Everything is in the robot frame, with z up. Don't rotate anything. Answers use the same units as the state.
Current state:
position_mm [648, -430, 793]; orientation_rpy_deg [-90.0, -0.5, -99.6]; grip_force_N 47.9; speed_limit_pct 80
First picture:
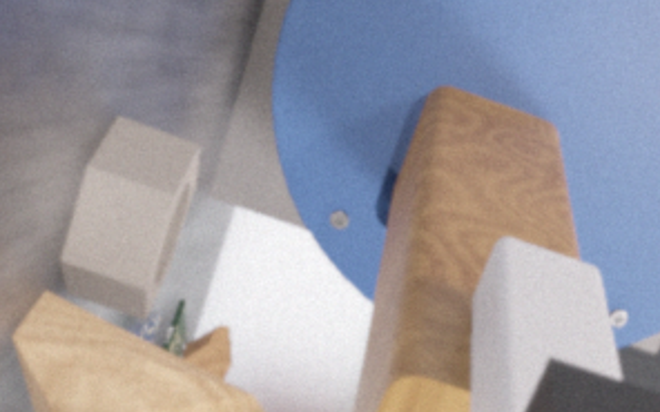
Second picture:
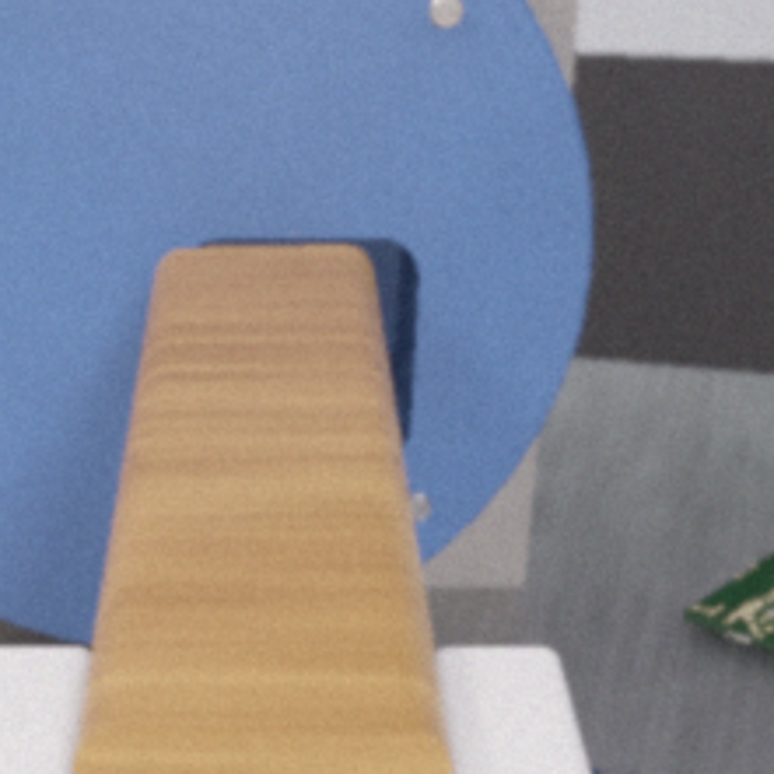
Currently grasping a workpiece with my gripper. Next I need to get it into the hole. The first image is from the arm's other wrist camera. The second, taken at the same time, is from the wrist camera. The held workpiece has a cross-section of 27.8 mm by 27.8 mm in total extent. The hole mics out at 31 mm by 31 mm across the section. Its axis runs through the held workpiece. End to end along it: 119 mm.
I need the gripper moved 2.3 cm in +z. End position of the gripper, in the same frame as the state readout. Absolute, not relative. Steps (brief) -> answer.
Now at [648, -430, 793]
Move by [0, 0, 23]
x: 648 + 0 = 648
y: -430 + 0 = -430
z: 793 + 23 = 816
So: [648, -430, 816]
